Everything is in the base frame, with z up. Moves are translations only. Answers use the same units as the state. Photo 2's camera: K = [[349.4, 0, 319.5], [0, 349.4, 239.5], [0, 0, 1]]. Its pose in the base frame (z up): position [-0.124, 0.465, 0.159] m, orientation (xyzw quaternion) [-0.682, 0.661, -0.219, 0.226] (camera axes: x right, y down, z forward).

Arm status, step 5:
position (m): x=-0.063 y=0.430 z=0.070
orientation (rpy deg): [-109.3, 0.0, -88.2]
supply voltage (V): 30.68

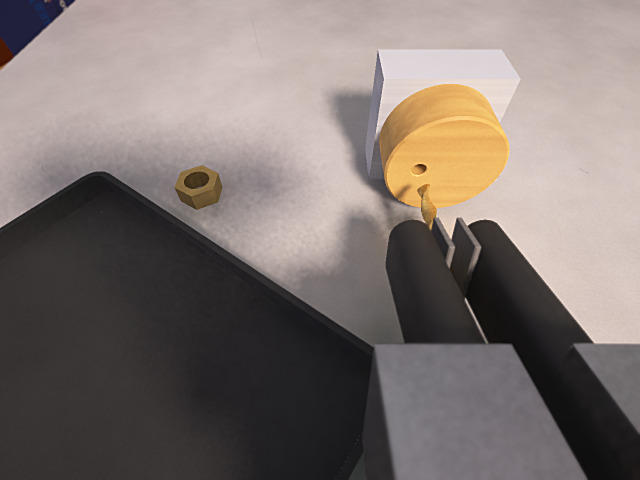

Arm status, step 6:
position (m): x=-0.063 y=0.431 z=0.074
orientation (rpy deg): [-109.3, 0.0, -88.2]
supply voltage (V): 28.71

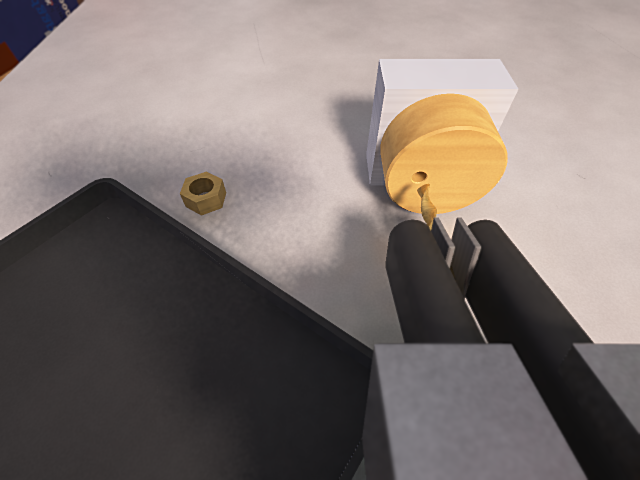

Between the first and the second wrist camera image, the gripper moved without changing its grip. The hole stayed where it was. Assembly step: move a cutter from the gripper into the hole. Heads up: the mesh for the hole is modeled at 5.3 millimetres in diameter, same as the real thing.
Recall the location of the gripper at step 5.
x=-0.063 y=0.430 z=0.070
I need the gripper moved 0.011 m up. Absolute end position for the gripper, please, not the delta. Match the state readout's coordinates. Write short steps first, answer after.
Now at x=-0.063 y=0.431 z=0.074
Move by x=0.000 y=0.000 z=0.011
x: -0.063 + 0.000 = -0.063
y: 0.431 + 0.000 = 0.431
z: 0.074 + 0.011 = 0.085
So: x=-0.063 y=0.431 z=0.085
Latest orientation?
[-109.3, 0.0, -88.2]
